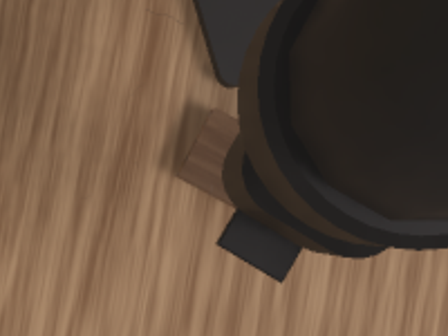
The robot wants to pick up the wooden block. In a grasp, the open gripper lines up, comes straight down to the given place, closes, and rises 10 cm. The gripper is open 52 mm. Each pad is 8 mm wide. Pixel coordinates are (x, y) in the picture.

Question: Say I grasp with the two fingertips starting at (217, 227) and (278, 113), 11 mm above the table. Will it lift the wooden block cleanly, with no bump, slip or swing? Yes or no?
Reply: Yes
